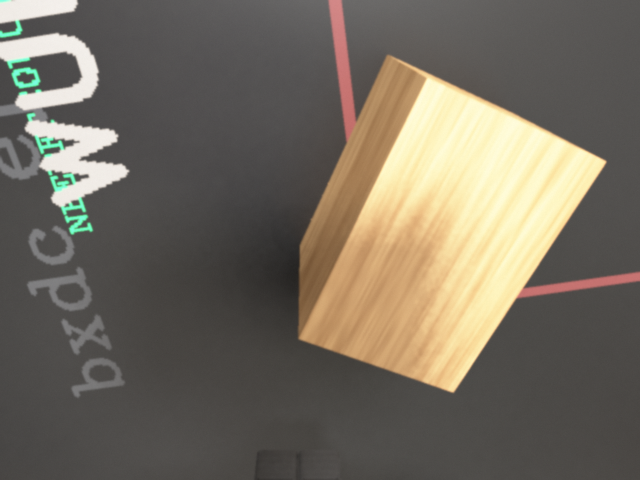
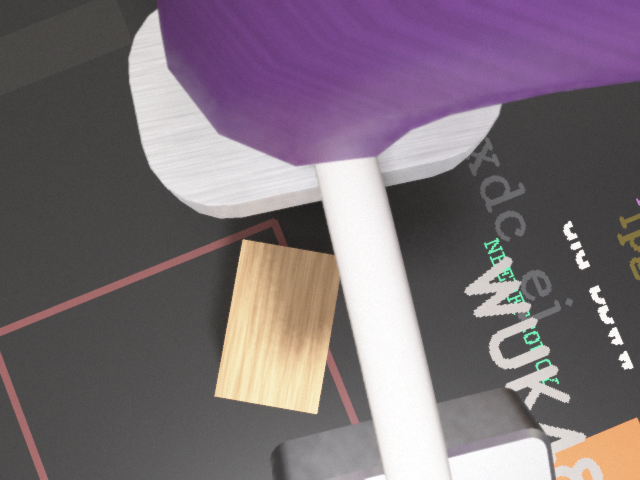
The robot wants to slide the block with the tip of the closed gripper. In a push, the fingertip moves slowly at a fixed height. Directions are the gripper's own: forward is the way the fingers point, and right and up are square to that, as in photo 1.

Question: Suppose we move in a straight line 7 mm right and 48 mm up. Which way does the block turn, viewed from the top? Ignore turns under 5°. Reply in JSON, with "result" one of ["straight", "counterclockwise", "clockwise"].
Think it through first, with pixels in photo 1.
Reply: The push goes from (298, 466) to (333, 289).
In photo 1, it goes mostly up.
The center of mass is at (418, 212). Projected to the push's height, it's at (432, 238).
The push's line passes left of the center of mass.
Pushing up, left of the center of mass, turns it clockwise.
Answer: {"result": "clockwise"}
